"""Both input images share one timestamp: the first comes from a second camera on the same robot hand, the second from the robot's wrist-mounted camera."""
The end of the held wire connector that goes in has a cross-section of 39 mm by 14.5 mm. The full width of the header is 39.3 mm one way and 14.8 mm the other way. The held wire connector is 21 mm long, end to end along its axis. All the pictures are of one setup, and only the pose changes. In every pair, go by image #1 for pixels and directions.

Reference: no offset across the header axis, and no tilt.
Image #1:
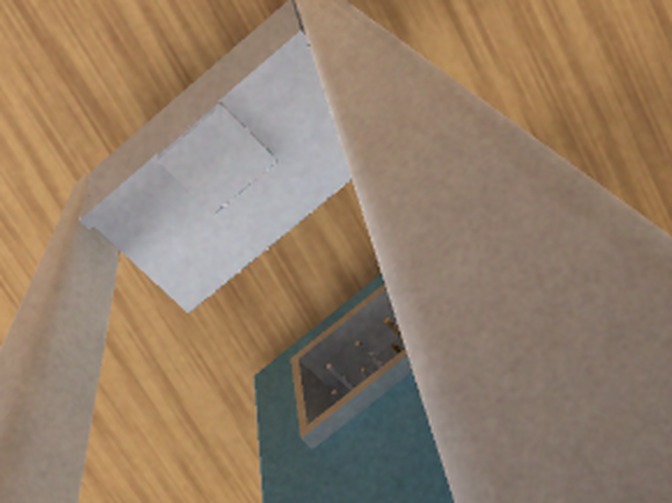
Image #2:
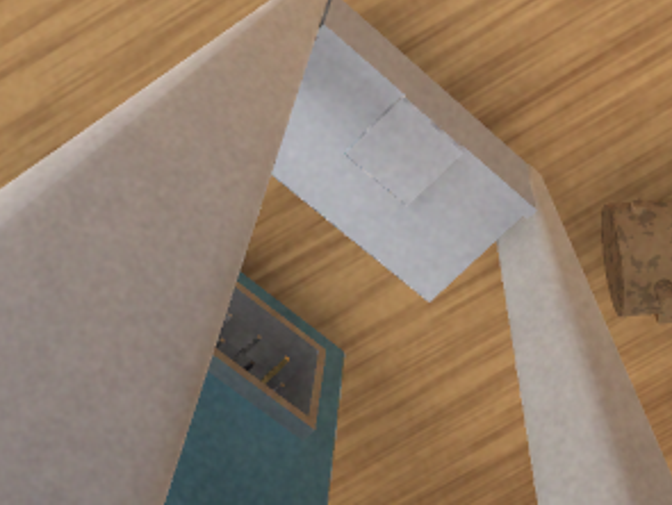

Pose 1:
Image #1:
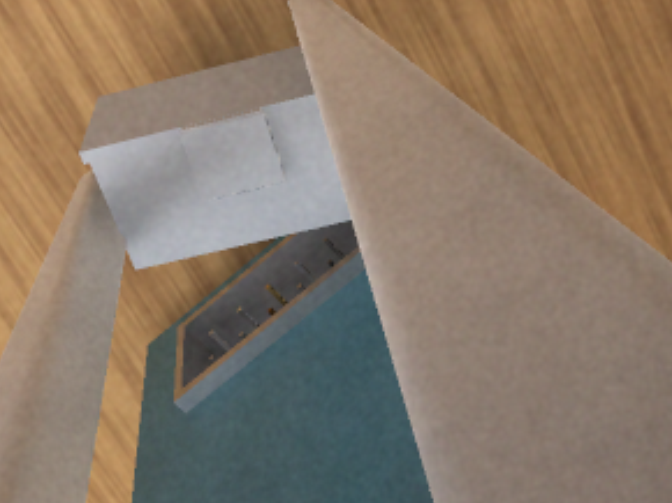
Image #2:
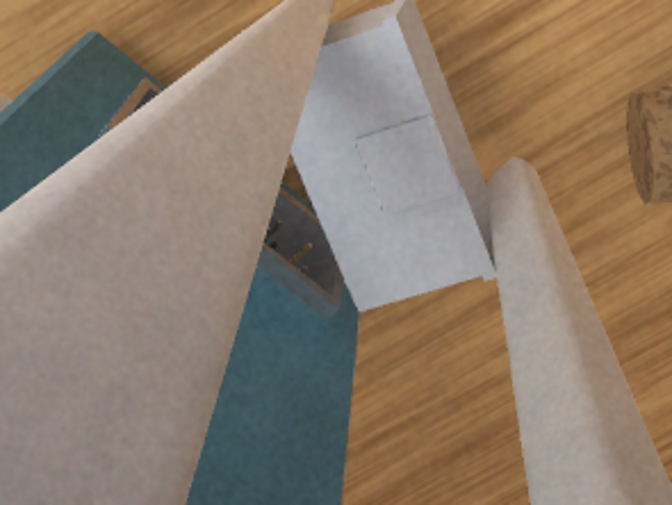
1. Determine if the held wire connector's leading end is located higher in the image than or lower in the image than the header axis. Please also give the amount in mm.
6.3 mm higher
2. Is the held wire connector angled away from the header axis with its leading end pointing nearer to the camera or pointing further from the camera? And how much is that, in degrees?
15° further
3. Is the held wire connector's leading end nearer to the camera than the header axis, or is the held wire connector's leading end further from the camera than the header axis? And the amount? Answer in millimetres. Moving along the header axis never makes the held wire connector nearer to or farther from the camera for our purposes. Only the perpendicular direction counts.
2.5 mm nearer
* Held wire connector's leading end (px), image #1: (265, 209)
